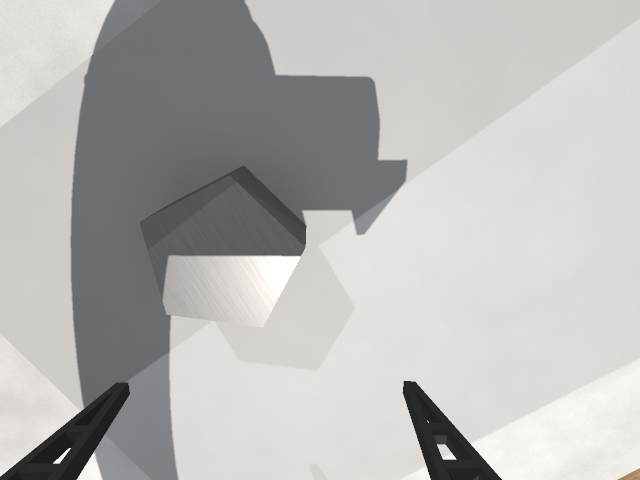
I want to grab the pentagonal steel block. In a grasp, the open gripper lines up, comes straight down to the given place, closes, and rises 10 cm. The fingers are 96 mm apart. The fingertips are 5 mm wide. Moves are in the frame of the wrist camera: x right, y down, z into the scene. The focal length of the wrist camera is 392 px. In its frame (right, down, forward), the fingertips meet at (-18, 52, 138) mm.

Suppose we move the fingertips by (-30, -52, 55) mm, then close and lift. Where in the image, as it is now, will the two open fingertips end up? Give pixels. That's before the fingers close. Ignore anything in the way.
(123, 238) and (319, 240)

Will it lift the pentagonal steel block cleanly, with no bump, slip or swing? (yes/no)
yes
